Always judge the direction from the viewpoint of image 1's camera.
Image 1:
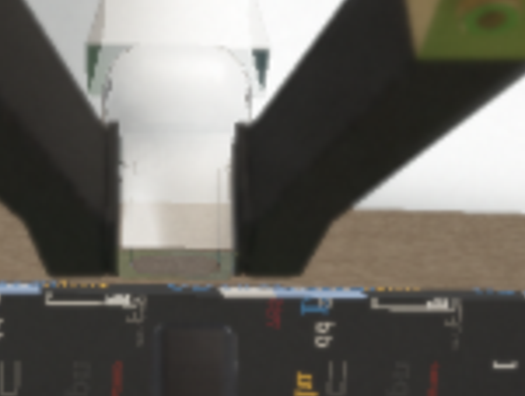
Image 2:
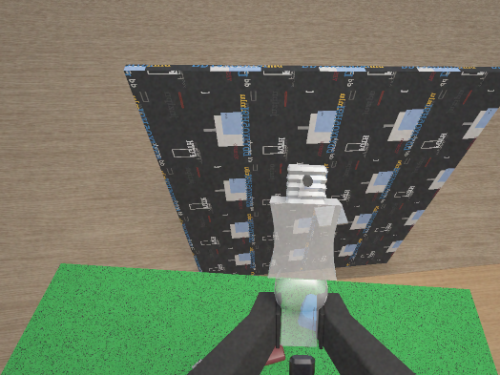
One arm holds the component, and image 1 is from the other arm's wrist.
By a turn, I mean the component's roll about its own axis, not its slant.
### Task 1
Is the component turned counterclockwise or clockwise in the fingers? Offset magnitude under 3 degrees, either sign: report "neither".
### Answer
neither
